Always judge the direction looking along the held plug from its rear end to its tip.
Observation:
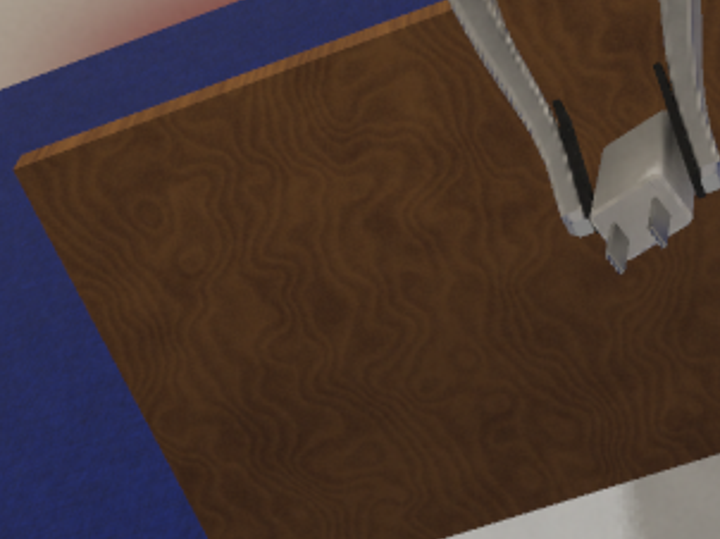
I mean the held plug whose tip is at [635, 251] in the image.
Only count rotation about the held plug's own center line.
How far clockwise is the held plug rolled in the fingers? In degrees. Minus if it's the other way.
17
